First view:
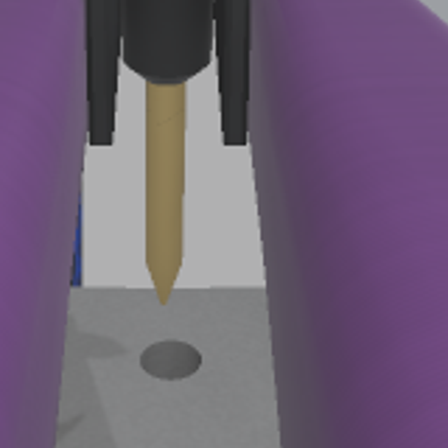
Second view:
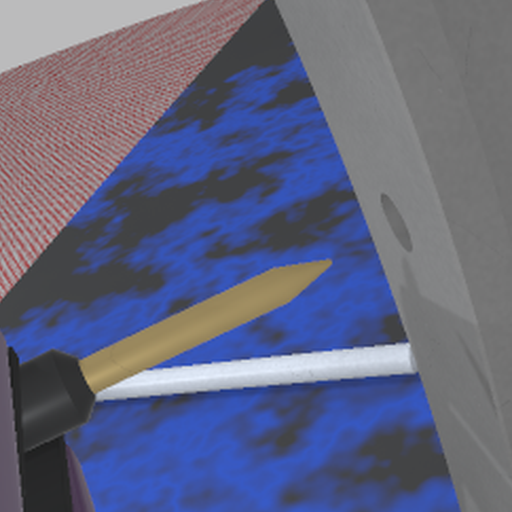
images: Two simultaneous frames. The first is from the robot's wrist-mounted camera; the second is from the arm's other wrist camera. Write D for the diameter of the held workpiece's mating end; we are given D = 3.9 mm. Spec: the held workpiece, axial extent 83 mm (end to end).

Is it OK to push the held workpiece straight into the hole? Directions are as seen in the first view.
Yes. It's lined up and straight, so guide it straight in.
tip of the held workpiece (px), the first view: [163, 303]
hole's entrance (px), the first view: [170, 359]
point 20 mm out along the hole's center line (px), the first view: [170, 216]
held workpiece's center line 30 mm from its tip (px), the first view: [166, 64]
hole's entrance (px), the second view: [396, 222]
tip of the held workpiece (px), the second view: [331, 261]
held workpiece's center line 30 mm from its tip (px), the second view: [77, 381]
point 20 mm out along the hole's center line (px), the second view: [229, 303]
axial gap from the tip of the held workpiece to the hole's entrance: 8 mm
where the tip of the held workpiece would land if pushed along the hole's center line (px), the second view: [398, 229]
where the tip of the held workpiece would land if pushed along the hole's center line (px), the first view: [163, 359]

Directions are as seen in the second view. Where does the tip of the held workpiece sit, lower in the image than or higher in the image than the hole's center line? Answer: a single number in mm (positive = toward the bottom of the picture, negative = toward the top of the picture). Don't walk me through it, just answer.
1

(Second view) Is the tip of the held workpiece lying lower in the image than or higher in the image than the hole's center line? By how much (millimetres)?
lower, 1 mm
